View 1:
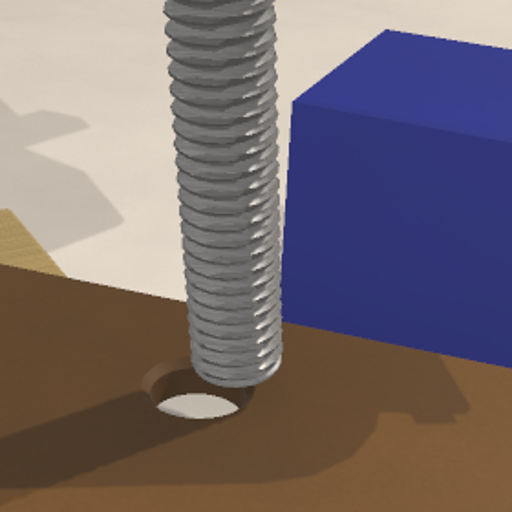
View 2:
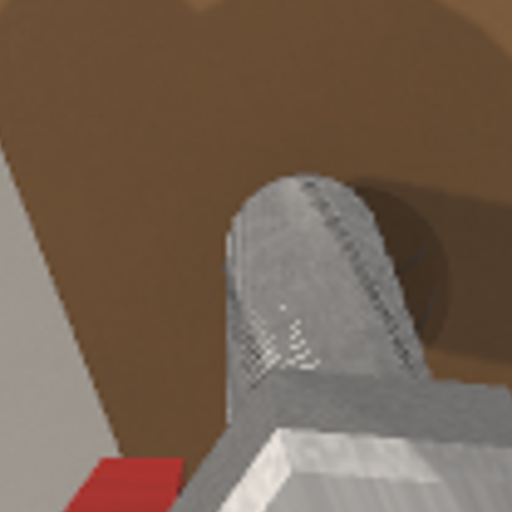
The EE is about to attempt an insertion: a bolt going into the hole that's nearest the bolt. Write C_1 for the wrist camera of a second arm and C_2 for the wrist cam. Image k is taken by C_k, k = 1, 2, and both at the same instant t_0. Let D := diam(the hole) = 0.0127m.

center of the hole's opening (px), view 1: [198, 385]
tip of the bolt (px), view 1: [237, 362]
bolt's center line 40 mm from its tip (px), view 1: [222, 59]
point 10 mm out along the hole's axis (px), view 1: [199, 319]
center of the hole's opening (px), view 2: [353, 287]
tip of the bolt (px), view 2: [302, 252]
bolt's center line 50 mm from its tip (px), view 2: [345, 487]
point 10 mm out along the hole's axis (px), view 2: [346, 323]
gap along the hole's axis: 3.6 mm
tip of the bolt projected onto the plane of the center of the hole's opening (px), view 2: [306, 240]
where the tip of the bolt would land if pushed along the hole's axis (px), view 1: [236, 385]

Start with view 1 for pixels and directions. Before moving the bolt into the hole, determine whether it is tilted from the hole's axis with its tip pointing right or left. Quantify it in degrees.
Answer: right, 4 degrees

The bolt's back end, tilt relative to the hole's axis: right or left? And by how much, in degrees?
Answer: left, 4 degrees

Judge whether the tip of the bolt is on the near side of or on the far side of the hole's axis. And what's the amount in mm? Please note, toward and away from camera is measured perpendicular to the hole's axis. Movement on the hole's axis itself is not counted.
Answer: far side, 0.4 mm

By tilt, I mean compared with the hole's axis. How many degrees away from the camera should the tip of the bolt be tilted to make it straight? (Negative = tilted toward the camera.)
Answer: -5°

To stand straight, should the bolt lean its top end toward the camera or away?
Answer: away

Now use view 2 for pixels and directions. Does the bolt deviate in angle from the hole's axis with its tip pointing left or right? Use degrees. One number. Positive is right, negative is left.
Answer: -7

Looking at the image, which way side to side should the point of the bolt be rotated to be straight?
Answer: Right
